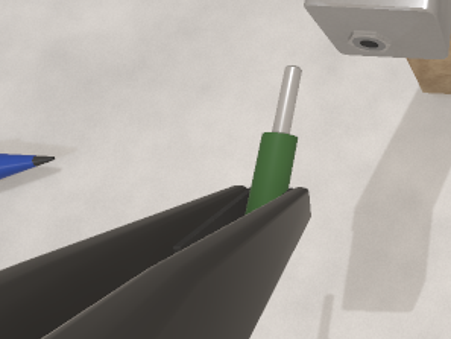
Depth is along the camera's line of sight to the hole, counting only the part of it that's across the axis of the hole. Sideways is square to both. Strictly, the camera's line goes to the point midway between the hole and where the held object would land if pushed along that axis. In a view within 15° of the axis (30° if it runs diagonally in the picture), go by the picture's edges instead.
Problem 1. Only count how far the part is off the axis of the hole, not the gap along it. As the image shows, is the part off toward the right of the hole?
No
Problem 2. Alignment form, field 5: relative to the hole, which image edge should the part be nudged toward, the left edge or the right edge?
Right edge
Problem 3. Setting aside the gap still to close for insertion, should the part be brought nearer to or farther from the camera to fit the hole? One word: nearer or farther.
nearer
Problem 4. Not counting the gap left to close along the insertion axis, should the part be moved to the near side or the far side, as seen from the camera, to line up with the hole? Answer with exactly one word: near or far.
near
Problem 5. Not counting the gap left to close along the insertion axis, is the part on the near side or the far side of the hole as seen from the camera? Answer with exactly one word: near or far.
far
